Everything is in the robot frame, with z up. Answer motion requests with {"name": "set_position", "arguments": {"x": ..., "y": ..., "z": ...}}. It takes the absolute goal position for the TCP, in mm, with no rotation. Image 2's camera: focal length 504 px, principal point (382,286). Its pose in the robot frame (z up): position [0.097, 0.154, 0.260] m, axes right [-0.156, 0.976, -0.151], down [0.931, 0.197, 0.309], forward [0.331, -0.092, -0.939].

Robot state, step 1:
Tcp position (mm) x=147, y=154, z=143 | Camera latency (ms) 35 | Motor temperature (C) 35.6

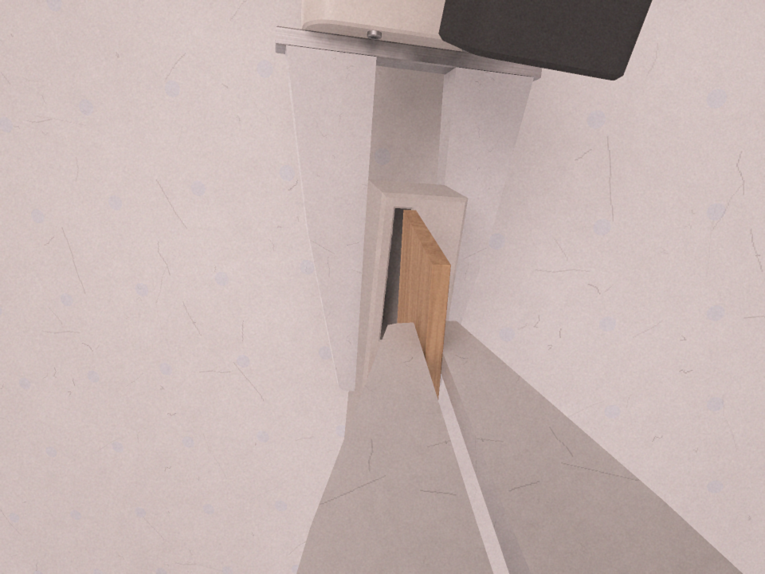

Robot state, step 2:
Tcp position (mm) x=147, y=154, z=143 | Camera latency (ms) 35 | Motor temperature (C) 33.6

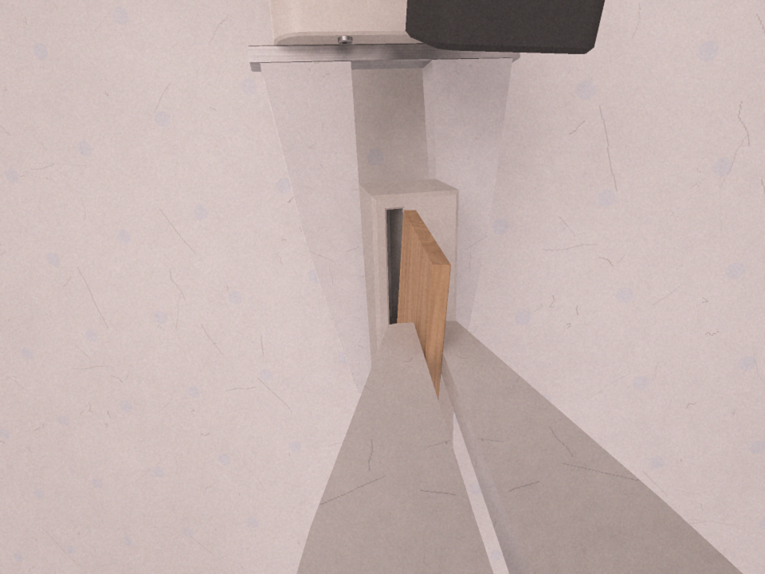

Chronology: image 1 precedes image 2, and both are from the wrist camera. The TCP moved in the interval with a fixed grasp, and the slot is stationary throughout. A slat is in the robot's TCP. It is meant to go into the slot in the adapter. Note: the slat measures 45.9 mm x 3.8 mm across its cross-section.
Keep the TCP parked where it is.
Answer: {"name": "set_position", "arguments": {"x": 147, "y": 154, "z": 143}}
